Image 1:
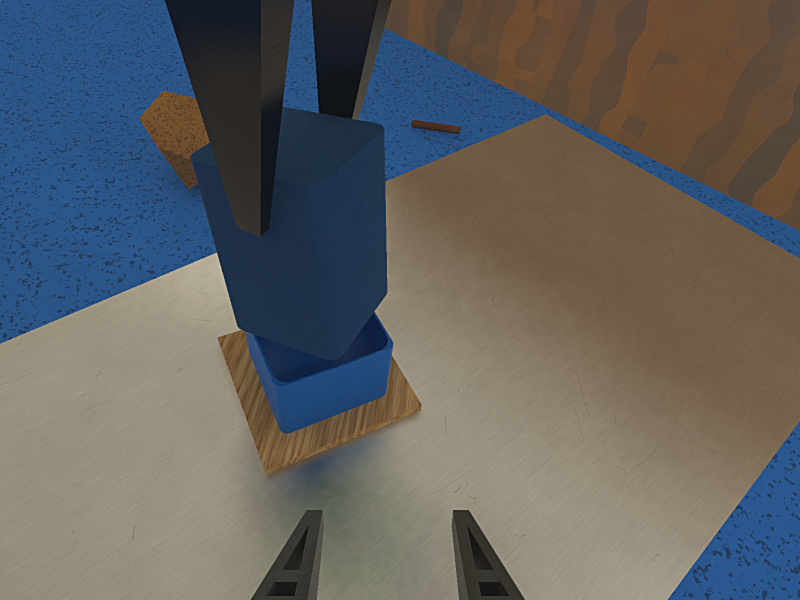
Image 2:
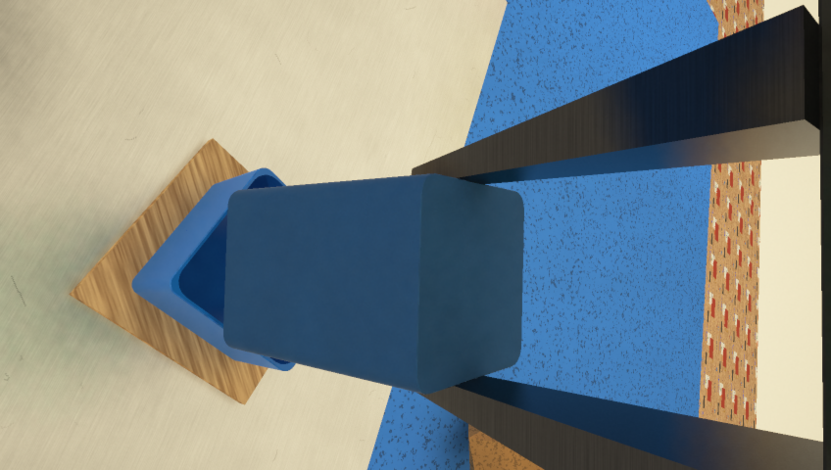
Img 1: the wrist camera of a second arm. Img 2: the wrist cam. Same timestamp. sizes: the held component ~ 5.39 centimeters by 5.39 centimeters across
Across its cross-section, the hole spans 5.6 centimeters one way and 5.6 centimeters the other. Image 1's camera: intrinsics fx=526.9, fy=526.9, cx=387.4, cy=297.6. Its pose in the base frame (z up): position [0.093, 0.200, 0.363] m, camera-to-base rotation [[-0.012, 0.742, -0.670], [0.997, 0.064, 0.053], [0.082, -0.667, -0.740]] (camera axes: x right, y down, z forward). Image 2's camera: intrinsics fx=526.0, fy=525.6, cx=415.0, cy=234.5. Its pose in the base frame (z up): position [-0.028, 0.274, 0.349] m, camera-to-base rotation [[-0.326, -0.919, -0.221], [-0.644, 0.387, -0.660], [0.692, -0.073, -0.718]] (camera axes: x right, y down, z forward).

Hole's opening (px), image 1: [314, 321]
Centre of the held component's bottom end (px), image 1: [314, 306]
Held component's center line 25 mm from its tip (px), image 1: [308, 263]
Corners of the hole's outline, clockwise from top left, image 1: [240, 297], [345, 267], [392, 345], [277, 386]
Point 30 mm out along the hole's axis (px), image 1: [313, 277]
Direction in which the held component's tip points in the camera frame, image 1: [0.01, 0.76, 0.65]
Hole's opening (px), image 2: [276, 269]
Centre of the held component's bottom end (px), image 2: [290, 268]
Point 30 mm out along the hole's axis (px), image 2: [320, 267]
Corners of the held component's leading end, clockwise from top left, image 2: [228, 187], [345, 201], [341, 332], [222, 350]
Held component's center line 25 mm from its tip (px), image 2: [337, 271]
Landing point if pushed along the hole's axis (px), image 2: [275, 268]
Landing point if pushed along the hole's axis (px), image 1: [315, 321]
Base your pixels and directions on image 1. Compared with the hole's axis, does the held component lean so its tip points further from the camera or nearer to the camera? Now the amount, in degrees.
7.8° nearer
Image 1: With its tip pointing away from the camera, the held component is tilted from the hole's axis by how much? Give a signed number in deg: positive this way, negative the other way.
-7.8
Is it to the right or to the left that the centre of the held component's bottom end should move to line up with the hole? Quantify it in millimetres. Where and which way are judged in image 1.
0.1 mm left
